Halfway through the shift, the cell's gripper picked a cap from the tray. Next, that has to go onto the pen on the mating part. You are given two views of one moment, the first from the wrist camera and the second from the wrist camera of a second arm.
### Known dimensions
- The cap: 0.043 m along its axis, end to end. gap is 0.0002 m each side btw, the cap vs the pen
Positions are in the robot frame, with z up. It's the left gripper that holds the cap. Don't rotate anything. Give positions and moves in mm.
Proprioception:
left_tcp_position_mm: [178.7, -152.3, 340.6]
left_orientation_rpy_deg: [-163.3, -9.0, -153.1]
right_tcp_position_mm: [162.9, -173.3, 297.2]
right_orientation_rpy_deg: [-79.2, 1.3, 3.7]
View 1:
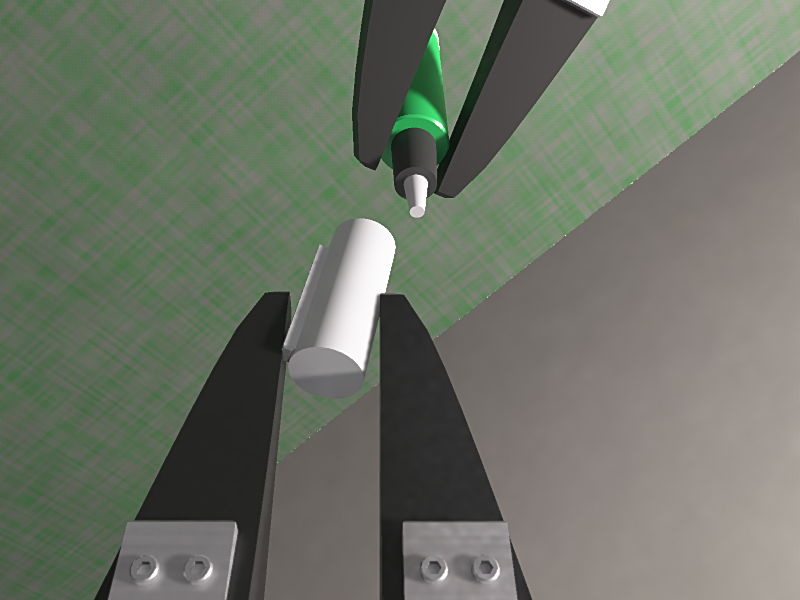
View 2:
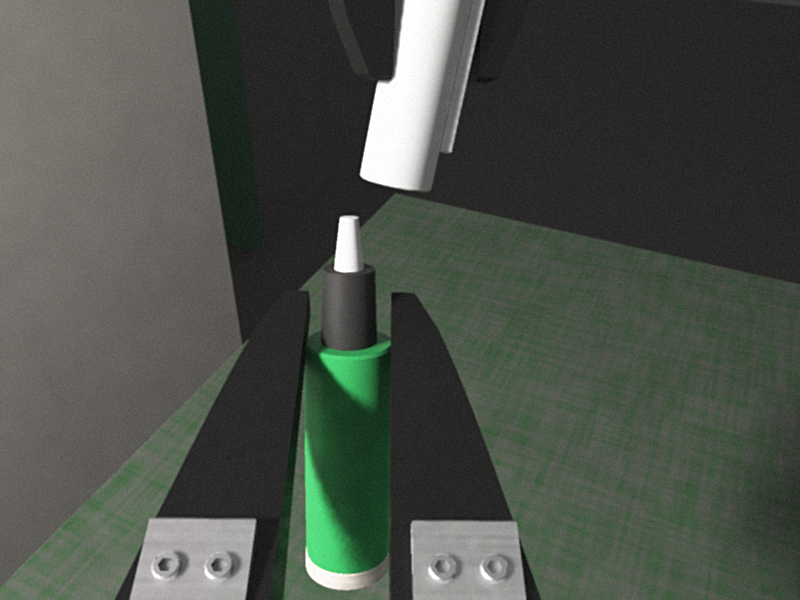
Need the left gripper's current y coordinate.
-152.3
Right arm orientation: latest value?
[-79.2, 1.3, 3.7]
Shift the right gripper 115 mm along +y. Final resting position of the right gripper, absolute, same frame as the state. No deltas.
[162.9, -58.3, 297.2]
